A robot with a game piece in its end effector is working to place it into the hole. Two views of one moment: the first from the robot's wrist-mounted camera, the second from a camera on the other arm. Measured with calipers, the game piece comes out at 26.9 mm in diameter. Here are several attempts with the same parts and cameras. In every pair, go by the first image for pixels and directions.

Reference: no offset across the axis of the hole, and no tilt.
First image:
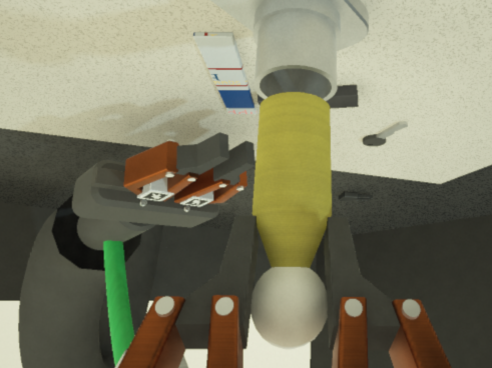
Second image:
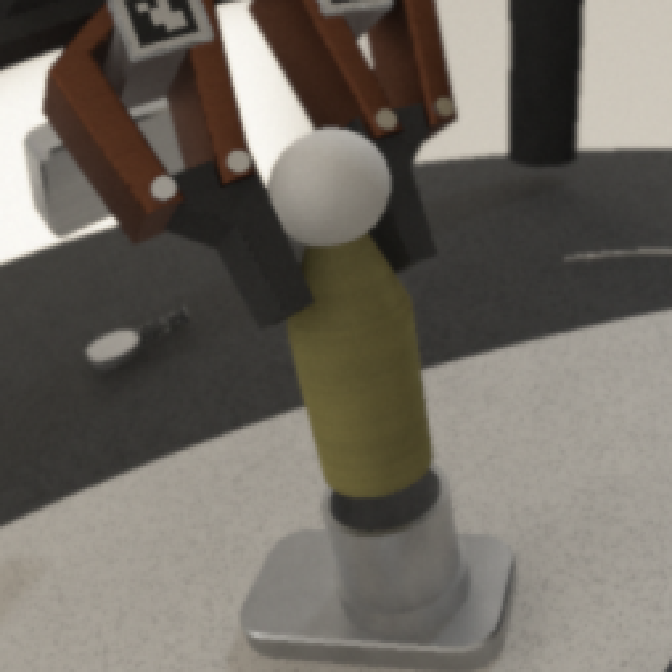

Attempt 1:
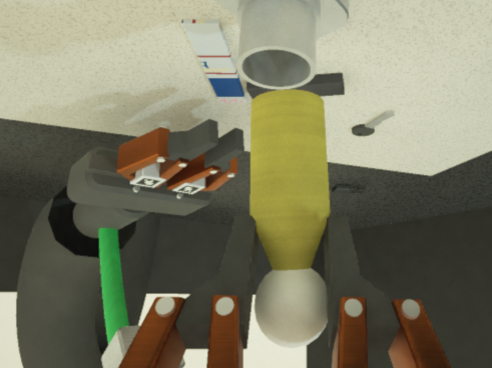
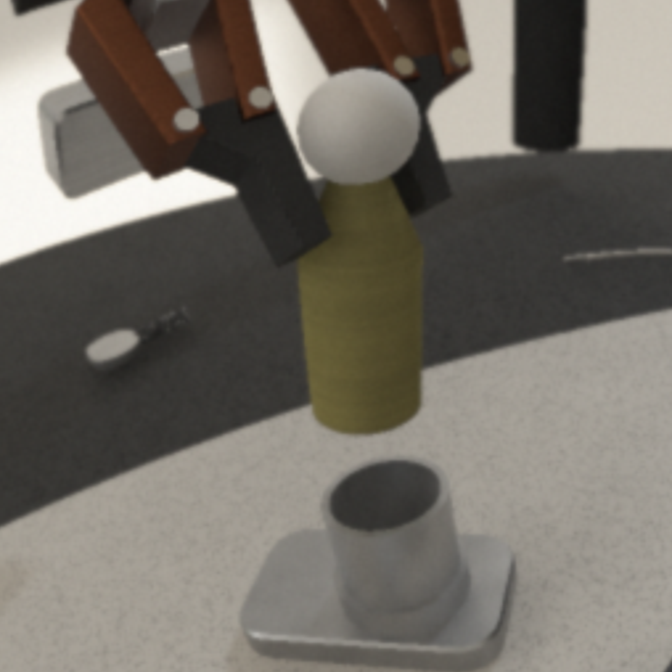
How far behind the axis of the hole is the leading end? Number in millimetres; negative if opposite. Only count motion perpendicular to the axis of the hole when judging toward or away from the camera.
-9.3
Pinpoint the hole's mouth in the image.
(276, 69)

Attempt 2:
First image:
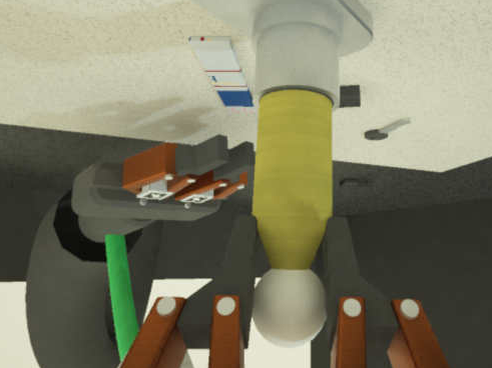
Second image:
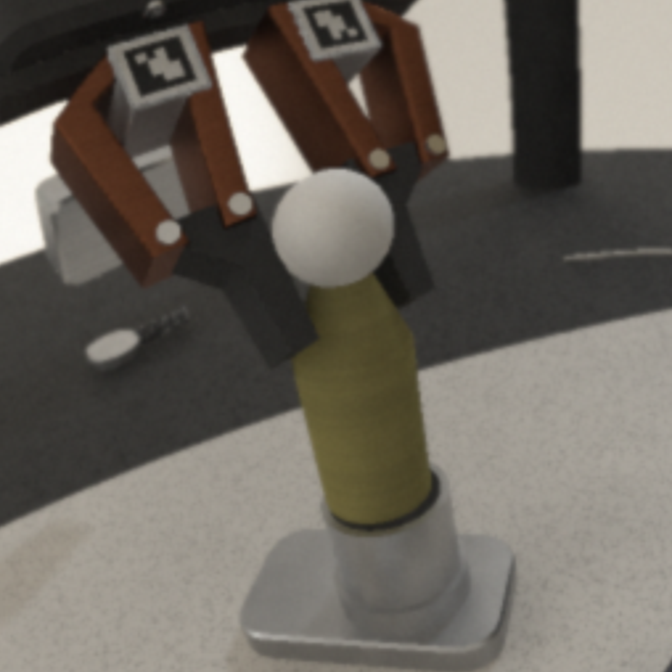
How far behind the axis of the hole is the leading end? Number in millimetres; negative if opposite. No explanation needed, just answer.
-2.0
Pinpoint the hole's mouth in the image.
(296, 104)
